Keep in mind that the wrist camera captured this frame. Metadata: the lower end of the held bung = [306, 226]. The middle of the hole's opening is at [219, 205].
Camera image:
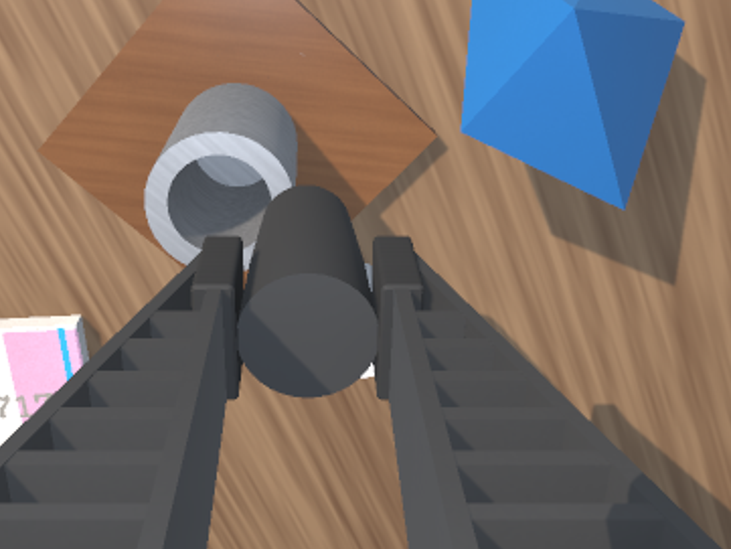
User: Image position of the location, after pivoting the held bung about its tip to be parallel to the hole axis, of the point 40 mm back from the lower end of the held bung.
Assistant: [305, 321]
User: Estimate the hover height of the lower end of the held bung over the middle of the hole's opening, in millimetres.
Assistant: 6.8 mm
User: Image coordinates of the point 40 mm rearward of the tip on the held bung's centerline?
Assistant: [307, 327]
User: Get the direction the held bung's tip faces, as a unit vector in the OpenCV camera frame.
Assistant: [-0.01, -0.42, 0.91]
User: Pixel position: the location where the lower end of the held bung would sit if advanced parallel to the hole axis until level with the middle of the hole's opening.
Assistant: [306, 214]
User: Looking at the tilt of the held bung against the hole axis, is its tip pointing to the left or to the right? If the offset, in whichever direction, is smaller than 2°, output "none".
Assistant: none
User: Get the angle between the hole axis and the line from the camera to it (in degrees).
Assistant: 21°
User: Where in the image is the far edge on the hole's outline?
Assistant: [214, 253]
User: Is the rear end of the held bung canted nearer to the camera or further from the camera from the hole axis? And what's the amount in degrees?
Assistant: Further, 1°
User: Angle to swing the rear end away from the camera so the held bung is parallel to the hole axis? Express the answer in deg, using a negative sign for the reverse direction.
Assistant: -1
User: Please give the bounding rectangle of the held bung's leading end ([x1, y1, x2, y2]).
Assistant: [262, 185, 350, 266]
